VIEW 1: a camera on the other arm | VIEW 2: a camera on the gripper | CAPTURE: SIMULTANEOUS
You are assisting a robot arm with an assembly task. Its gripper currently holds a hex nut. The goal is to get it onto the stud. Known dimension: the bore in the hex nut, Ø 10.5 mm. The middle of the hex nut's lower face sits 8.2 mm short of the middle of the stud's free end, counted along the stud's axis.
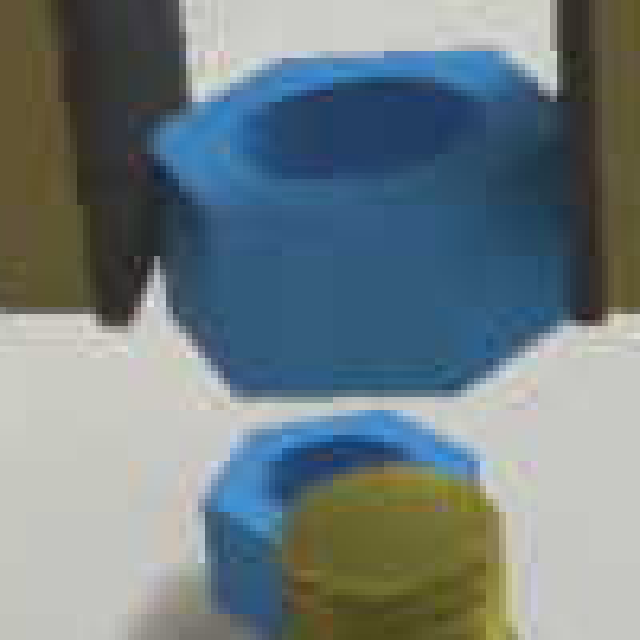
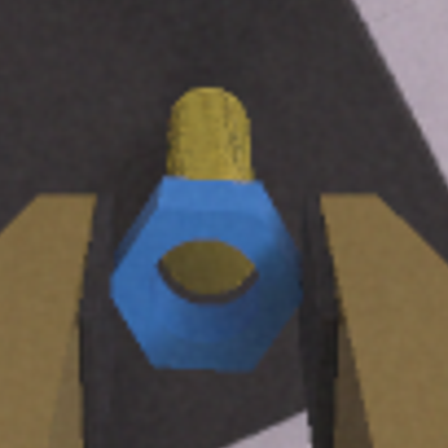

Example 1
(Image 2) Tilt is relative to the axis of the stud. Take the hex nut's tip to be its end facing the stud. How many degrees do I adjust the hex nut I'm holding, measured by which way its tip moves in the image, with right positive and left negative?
-3°
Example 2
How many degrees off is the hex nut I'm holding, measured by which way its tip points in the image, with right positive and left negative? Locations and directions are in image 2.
3°
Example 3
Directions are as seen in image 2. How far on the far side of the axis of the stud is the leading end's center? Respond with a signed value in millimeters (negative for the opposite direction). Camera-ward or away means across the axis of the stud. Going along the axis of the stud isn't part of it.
-3.4
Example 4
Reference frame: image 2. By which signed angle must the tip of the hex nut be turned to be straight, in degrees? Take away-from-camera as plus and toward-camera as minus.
-2°
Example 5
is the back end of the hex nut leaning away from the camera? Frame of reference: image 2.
no
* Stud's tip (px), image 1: (387, 519)
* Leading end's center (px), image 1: (381, 313)
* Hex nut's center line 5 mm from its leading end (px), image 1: (367, 205)
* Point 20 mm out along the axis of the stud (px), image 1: (351, 90)
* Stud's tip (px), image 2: (209, 253)
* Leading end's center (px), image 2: (209, 256)
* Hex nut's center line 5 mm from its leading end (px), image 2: (206, 276)
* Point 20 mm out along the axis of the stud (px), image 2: (210, 344)
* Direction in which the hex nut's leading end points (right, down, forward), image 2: [0.05, -0.31, 0.95]
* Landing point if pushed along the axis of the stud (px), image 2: (208, 223)
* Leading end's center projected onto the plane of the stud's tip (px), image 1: (394, 478)
